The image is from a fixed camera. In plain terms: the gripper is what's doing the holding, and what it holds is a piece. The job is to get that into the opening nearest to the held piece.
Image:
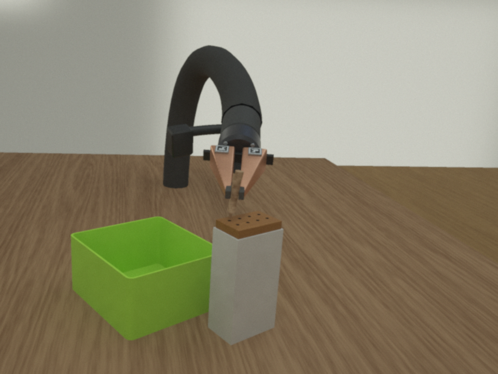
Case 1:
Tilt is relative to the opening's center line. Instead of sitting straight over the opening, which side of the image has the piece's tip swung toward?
Left
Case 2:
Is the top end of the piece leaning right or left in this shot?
Right.
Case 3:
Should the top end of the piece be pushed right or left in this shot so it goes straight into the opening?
Left.
